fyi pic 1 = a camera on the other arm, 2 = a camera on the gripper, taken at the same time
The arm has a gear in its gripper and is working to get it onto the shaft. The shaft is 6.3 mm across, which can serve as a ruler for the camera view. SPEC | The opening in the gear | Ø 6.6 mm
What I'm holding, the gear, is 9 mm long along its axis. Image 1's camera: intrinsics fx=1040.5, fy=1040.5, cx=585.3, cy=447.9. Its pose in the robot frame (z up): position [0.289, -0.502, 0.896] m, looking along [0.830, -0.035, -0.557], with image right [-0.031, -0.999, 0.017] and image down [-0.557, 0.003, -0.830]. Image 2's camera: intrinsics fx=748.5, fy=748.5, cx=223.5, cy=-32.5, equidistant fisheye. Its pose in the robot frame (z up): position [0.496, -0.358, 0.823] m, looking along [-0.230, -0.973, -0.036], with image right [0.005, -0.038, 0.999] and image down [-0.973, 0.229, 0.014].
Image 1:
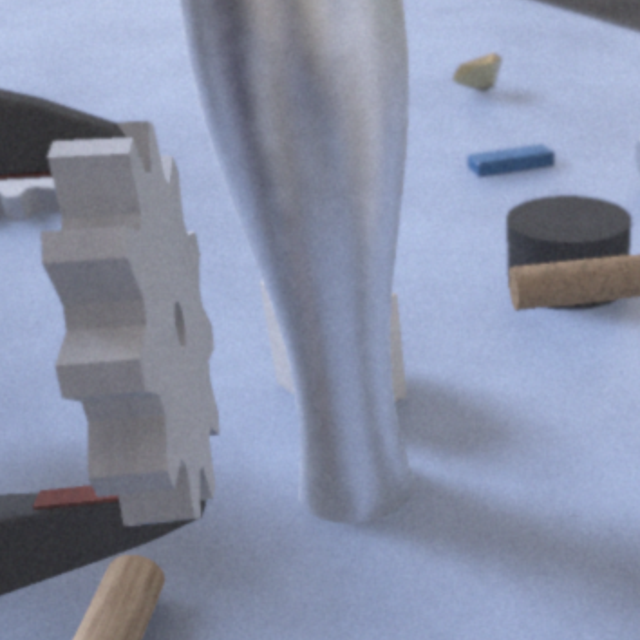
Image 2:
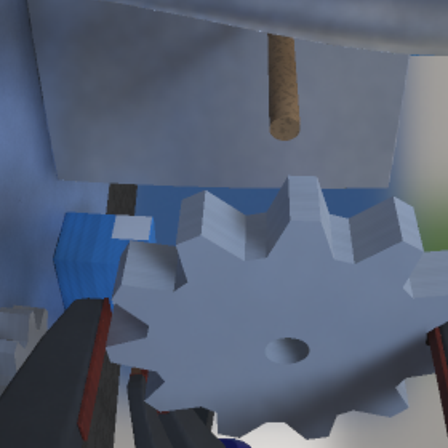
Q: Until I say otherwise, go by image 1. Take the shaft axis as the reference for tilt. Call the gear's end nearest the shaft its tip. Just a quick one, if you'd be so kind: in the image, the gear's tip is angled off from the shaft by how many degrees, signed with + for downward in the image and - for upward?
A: +2°
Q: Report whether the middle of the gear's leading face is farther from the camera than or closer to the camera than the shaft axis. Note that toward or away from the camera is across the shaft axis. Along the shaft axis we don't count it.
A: farther
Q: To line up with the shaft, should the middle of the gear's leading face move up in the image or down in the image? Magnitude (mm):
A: down, 0.1 mm
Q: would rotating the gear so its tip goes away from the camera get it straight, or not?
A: yes
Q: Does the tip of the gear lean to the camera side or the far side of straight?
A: It leans to the camera side, by 4°.
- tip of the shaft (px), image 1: [513, 289]
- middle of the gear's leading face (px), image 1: [180, 324]
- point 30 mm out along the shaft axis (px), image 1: [303, 311]
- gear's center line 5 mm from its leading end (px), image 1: [142, 327]
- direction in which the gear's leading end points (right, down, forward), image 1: [0.98, -0.10, 0.18]
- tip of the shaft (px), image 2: [284, 129]
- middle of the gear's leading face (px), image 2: [285, 306]
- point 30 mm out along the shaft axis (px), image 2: [289, 238]
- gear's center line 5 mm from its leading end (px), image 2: [286, 330]
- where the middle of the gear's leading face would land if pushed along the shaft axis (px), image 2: [280, 119]
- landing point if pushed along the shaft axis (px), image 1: [509, 288]
